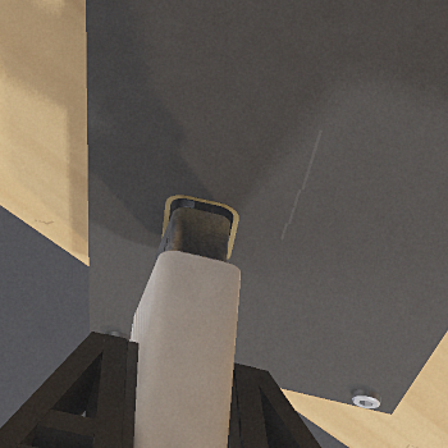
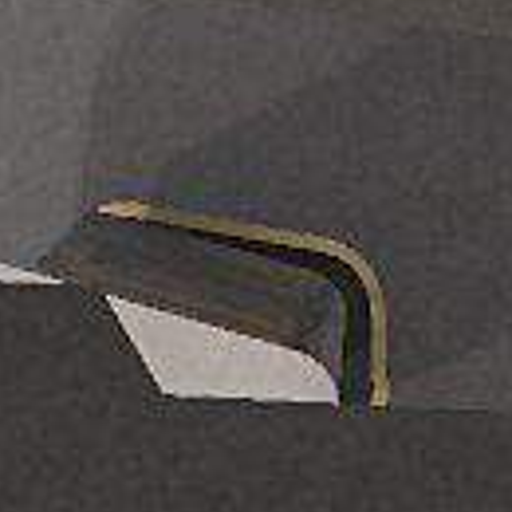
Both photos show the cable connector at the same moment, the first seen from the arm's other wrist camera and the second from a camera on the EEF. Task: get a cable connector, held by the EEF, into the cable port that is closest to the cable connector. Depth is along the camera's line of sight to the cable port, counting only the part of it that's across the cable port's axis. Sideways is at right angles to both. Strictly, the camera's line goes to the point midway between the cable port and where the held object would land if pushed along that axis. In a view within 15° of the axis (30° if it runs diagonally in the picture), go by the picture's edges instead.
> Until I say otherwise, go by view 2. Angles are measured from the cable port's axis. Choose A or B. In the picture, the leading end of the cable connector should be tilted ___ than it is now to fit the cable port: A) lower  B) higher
A

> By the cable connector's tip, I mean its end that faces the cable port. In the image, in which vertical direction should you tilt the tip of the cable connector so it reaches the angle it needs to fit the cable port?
Down

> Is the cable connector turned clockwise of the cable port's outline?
Yes.

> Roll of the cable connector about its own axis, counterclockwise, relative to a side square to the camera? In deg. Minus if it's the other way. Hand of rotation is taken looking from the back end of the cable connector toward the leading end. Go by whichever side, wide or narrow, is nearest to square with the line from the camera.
28

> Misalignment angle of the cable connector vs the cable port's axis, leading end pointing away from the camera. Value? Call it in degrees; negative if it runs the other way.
1
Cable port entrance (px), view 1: (199, 229)
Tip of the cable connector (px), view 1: (192, 238)
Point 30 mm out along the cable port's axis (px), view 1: (149, 441)
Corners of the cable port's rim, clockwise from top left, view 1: (171, 194), (235, 209), (224, 261), (165, 248)
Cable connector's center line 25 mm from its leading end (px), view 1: (171, 406)
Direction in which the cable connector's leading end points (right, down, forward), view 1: [0.11, -0.72, 0.69]
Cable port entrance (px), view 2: (229, 320)
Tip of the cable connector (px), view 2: (201, 313)
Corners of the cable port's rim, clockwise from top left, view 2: (91, 208), (370, 260), (375, 438), (98, 377)
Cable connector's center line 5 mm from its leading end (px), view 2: (162, 362)
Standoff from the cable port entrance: 1 mm
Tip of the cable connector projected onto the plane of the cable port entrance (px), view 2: (213, 304)
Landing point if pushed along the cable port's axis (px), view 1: (193, 231)

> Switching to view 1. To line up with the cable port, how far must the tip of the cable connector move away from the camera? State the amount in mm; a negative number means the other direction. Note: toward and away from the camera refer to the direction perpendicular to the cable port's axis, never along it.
-1

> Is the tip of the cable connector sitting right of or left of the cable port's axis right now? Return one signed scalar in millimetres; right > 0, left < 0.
-1

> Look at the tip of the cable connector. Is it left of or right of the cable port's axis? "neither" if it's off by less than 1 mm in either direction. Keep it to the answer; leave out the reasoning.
neither
